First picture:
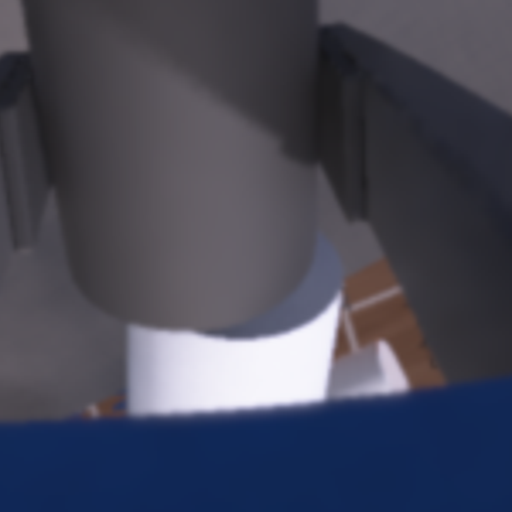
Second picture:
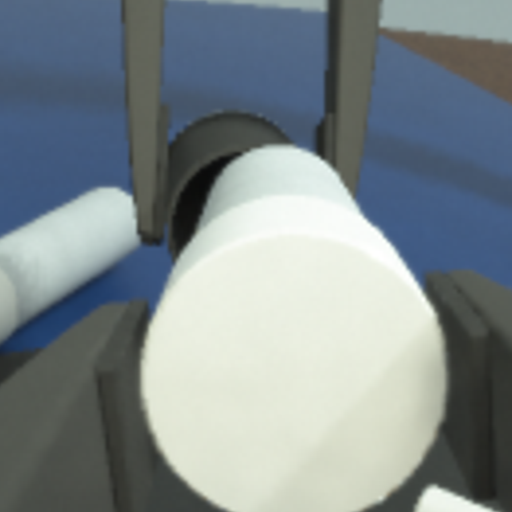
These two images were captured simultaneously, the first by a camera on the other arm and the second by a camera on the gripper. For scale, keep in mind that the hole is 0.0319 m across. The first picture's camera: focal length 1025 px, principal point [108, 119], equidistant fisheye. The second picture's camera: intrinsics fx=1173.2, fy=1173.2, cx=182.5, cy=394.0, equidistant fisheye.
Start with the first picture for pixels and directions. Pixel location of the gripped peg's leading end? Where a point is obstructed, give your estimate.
[235, 266]
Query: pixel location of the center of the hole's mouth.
[191, 243]
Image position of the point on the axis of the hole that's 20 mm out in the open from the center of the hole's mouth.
[198, 342]
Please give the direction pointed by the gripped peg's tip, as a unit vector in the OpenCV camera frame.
[-0.02, -0.85, -0.52]
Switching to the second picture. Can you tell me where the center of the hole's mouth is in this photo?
[248, 227]
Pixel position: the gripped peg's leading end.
[278, 218]
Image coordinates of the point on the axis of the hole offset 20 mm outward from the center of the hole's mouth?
[256, 248]
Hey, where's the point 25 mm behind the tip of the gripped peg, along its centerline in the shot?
[280, 236]
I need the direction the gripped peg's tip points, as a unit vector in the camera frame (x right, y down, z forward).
[0.07, -0.28, 0.96]
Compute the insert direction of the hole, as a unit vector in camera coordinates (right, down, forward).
[-0.02, -0.33, 0.94]
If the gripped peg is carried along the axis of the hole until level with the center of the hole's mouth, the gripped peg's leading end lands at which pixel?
[277, 215]
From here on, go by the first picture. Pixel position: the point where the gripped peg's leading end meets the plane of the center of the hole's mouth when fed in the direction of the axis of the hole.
[234, 253]
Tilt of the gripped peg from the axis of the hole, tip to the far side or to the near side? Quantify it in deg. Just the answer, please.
2.9° to the far side
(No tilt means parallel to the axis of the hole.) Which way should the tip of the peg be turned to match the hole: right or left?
Left
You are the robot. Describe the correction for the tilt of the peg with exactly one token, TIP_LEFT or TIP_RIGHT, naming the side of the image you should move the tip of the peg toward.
TIP_LEFT
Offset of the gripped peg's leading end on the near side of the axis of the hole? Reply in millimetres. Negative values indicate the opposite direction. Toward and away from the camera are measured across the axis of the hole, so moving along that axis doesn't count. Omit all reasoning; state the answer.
3
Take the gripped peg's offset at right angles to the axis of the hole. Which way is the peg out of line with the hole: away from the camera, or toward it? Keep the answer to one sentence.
It is out of line toward the camera.
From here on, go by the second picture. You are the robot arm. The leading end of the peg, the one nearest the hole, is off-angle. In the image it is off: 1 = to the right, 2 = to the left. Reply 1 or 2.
1
